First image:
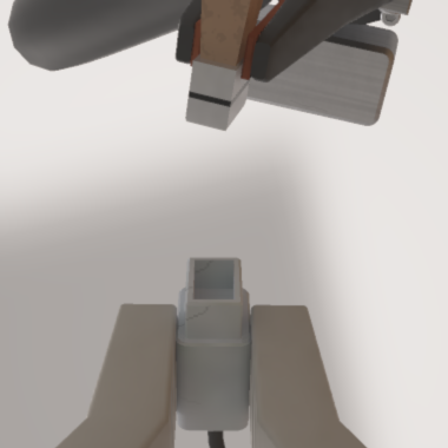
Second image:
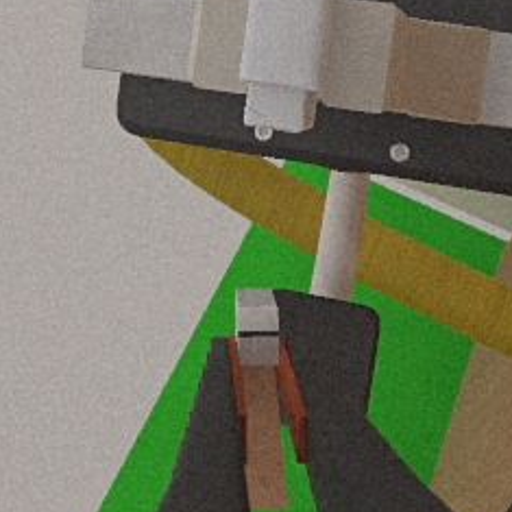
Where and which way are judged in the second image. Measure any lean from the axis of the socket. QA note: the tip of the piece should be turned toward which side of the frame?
Right
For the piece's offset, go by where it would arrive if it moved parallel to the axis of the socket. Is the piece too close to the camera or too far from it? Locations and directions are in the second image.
Too close
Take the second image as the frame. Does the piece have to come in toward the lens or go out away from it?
out
